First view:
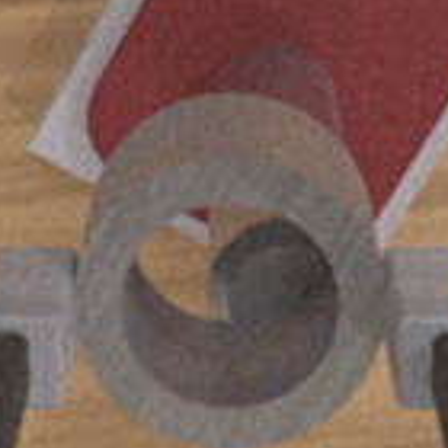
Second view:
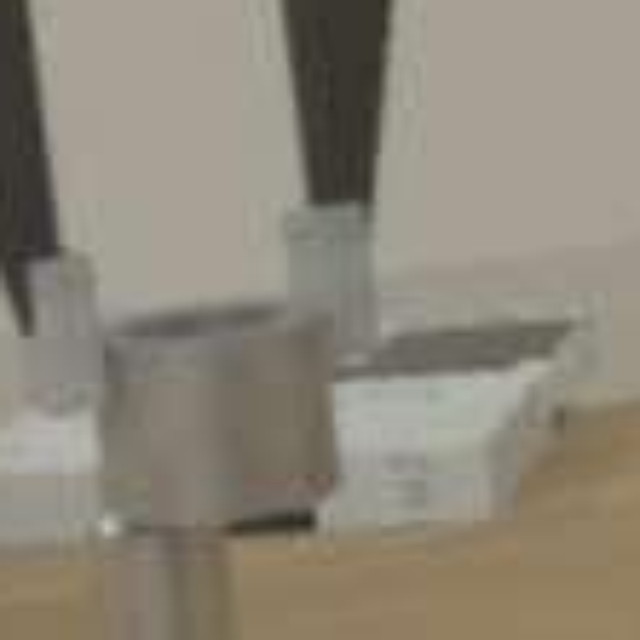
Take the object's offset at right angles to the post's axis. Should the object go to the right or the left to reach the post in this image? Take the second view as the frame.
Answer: The left
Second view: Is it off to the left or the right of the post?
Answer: right
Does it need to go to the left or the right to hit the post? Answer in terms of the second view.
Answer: left
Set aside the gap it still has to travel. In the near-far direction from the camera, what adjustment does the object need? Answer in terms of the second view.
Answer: Move it farther from the camera.
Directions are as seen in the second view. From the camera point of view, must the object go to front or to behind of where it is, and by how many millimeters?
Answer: To behind, 4.0 mm
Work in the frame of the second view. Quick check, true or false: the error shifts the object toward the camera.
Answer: True
